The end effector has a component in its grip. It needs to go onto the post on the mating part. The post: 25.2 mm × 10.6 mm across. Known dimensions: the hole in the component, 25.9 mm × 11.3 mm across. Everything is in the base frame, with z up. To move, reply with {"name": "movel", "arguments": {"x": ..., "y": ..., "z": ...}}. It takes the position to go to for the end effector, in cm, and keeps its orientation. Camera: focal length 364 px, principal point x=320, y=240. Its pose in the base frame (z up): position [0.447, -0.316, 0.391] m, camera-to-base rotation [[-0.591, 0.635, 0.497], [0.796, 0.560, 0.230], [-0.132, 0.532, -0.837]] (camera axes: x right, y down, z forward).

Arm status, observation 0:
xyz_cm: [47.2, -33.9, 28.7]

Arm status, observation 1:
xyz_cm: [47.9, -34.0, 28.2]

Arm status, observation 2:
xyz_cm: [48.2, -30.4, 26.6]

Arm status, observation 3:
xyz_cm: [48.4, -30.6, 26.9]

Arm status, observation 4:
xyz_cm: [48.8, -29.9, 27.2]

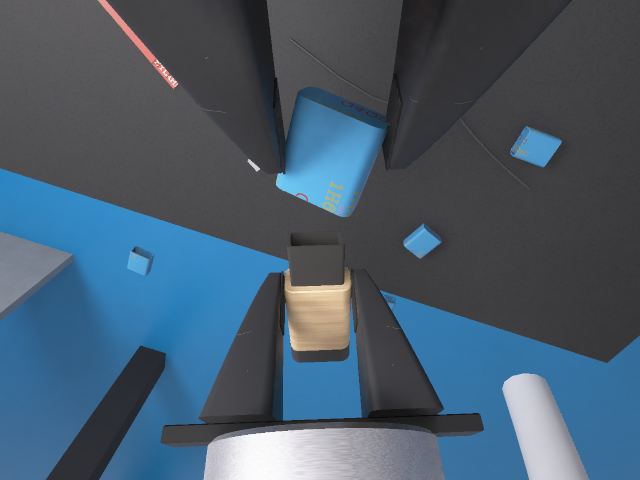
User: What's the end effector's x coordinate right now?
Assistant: 48.8 cm

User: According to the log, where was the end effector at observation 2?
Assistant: [48.2, -30.4, 26.6]

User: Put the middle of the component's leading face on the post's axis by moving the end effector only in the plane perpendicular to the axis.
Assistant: {"name": "movel", "arguments": {"x": 48.9, "y": -30.2, "z": 26.2}}
